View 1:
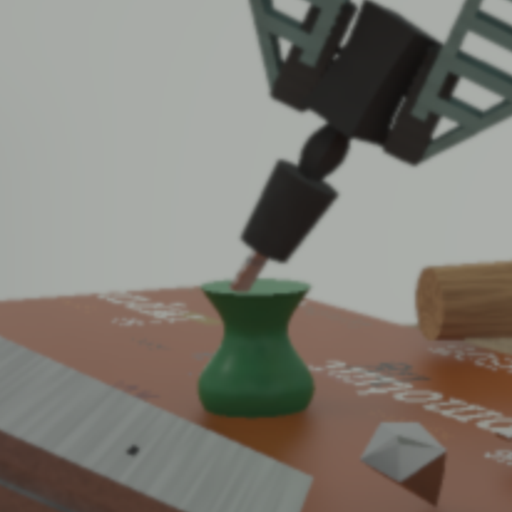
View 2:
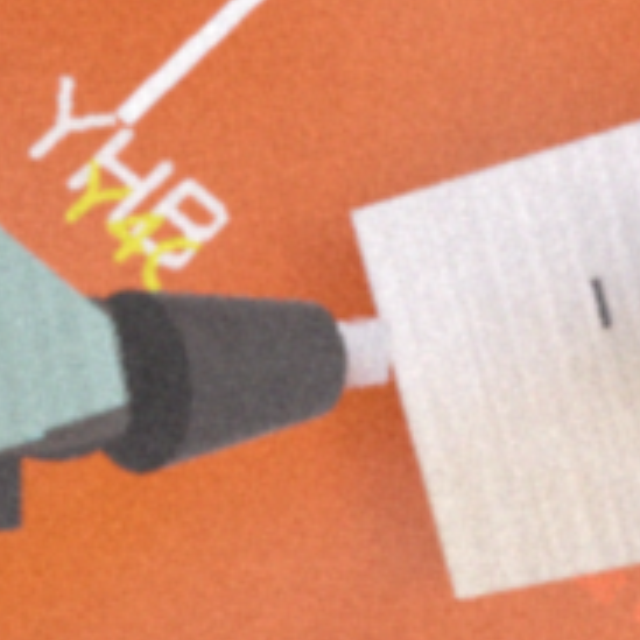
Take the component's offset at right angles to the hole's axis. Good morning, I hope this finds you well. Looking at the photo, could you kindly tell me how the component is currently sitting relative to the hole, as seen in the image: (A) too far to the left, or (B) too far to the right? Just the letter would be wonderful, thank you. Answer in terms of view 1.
B

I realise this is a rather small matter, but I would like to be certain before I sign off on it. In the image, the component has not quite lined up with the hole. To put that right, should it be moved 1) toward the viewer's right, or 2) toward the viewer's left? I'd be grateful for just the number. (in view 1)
2

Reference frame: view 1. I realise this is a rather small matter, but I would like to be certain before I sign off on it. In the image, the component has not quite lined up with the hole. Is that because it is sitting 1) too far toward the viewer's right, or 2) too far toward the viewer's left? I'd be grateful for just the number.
1

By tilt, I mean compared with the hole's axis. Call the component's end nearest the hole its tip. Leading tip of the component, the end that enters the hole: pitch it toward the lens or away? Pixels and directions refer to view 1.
Toward the lens

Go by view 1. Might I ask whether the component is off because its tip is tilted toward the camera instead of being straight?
No

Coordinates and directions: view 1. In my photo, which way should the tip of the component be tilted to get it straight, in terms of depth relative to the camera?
Toward the camera

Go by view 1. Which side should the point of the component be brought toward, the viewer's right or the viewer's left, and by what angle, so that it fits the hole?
The viewer's right, 6.3°

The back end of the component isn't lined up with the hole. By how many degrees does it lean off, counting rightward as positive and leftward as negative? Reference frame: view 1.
+6.3°

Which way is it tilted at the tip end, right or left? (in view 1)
left
